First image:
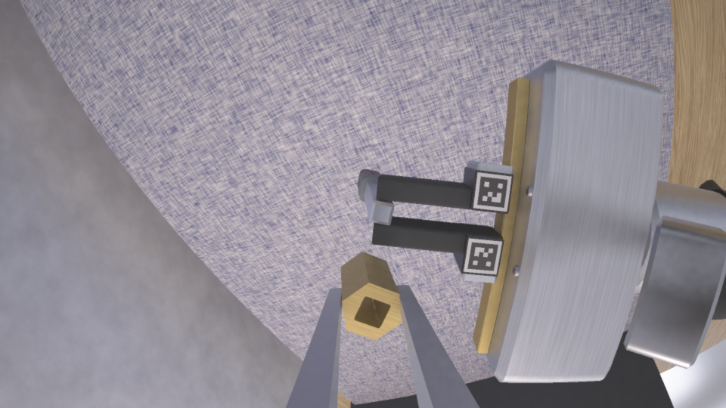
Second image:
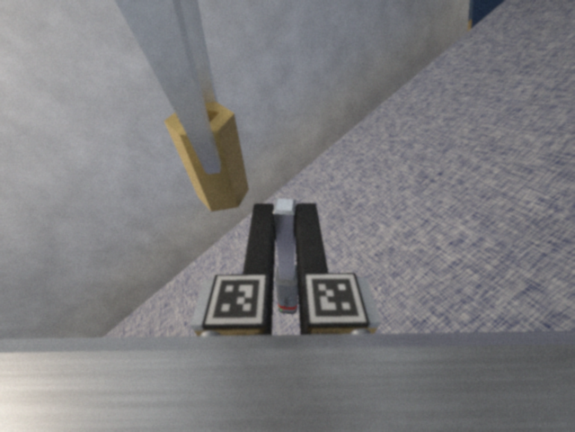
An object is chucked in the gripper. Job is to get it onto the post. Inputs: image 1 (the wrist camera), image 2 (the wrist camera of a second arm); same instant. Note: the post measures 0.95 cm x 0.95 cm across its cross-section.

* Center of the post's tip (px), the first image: (381, 213)
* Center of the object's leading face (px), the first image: (365, 275)
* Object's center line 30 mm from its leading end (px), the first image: (370, 305)
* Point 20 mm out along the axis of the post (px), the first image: (386, 224)
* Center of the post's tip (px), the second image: (284, 204)
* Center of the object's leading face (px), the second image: (224, 194)
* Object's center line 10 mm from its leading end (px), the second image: (218, 177)
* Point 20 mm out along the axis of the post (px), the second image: (283, 168)
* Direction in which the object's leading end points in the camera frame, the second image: [0.01, 0.63, 0.78]
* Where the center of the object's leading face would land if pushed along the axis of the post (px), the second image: (225, 198)
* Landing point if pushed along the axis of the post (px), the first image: (364, 273)

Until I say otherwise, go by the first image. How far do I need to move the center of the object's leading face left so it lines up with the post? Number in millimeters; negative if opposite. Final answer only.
-12

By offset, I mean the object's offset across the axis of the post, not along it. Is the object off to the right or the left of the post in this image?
The left

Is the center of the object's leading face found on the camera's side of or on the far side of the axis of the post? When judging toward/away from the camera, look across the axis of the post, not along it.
Far side

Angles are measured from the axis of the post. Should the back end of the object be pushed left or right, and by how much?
Left, 2°

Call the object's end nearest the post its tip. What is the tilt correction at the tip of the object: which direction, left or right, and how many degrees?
Right, 2°

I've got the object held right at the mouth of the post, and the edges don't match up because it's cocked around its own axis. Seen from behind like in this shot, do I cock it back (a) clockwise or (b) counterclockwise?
b

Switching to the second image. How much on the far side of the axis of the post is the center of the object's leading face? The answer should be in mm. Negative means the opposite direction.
10

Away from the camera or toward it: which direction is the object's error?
Away from the camera.
